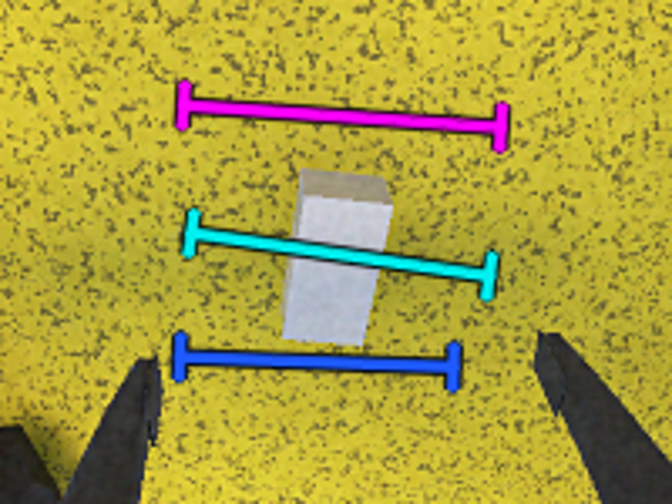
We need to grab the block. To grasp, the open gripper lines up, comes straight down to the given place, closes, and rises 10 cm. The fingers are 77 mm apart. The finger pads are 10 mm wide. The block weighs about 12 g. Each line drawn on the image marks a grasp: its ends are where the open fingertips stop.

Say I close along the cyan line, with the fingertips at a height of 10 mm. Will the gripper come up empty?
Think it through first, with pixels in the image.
Open fingertips: (191, 233) and (489, 276)
Way in: clear.
The fingers overlap it by 6 mm from their tips.
Width at the pads: 20 mm
Once gripped, the pads press on it head-on.
Weight: about 12 g
Center of mass: (332, 259), 3 mm horizontally from the middle of where it's gripped
The pads can hold that.
Answer: No
